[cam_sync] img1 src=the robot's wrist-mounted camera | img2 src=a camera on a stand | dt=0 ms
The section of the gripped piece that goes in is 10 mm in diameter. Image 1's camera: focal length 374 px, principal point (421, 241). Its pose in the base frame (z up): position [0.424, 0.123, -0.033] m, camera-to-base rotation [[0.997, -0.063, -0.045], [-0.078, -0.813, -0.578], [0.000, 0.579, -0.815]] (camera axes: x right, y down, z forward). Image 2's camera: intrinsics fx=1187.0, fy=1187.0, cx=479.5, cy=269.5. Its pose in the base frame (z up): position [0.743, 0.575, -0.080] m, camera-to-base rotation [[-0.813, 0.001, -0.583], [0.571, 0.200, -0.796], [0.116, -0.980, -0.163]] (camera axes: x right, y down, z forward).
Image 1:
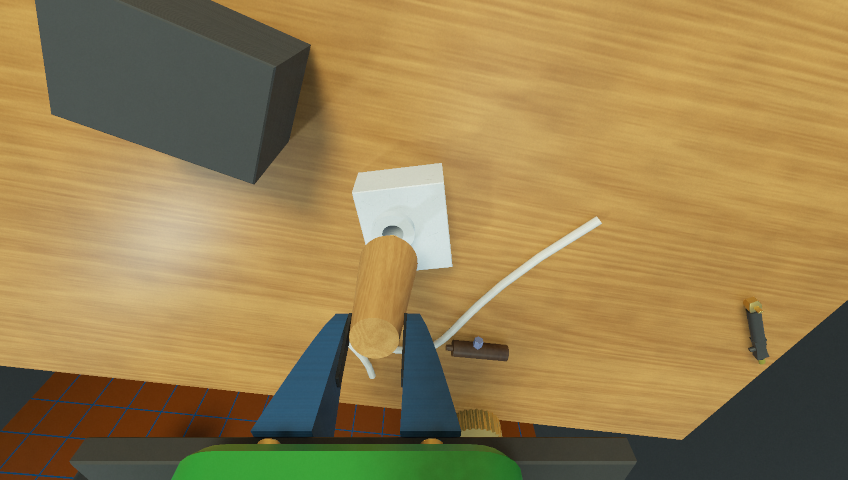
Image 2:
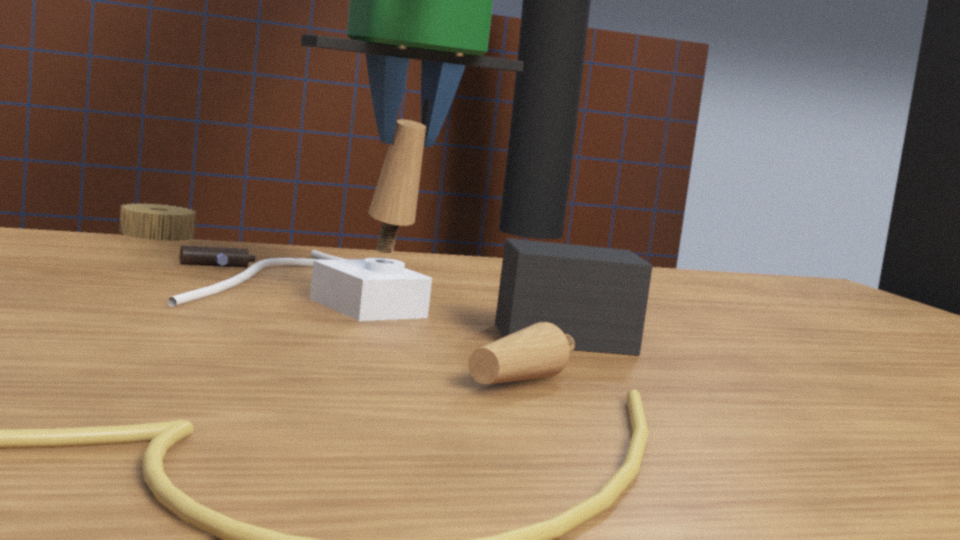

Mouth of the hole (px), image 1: (392, 234)
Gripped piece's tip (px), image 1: (392, 243)
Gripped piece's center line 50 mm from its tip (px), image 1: (381, 298)
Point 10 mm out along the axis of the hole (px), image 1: (391, 246)
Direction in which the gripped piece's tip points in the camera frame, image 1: [0.01, -0.40, 0.92]
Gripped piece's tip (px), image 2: (384, 251)
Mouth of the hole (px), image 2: (384, 261)
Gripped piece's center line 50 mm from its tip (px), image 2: (402, 166)
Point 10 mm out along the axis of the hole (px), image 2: (386, 244)
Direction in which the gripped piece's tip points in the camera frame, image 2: [-0.22, 0.92, 0.33]
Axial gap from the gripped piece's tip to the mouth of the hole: 5.7 mm
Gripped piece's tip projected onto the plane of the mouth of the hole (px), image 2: (383, 261)
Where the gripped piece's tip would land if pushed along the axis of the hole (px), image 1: (393, 237)
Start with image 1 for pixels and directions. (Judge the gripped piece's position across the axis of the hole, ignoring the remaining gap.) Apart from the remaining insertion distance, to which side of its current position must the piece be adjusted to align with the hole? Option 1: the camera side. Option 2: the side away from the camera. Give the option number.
1
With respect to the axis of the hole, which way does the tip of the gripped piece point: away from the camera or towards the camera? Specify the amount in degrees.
Away, 11.7 degrees
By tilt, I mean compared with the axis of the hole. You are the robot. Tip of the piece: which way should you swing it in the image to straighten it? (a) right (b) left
b
